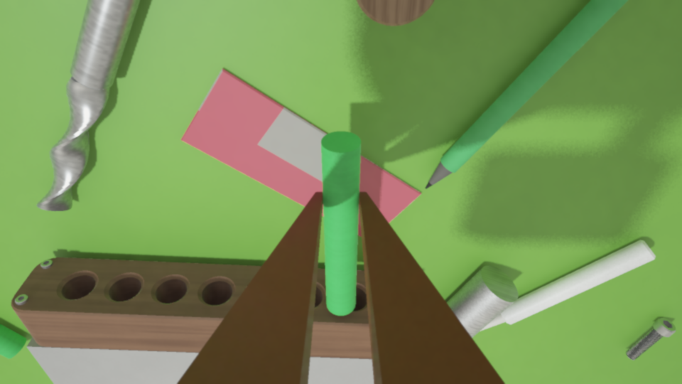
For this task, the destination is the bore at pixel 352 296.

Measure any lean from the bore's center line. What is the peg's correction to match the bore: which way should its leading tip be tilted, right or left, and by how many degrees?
Left, 3 degrees

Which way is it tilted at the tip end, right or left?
right

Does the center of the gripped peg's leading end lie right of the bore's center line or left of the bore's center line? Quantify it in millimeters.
4.9 mm left

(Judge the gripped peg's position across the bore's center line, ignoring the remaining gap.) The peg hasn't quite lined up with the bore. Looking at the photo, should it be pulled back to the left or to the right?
It should be pulled back to the right.

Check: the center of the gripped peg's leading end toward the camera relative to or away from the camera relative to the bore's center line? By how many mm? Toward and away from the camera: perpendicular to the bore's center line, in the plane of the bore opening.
5.9 mm toward
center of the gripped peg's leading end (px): (341, 303)
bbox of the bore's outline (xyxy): [338, 284, 367, 309]
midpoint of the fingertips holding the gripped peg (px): (341, 196)
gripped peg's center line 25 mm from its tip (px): (341, 264)
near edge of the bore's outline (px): (351, 308)
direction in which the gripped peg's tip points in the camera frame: [0.00, 0.78, 0.63]
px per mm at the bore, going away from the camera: 1.8
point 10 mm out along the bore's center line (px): (354, 282)
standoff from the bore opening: 2.2 mm
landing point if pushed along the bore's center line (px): (340, 306)
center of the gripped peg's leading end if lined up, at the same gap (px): (353, 293)
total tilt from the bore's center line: 3°
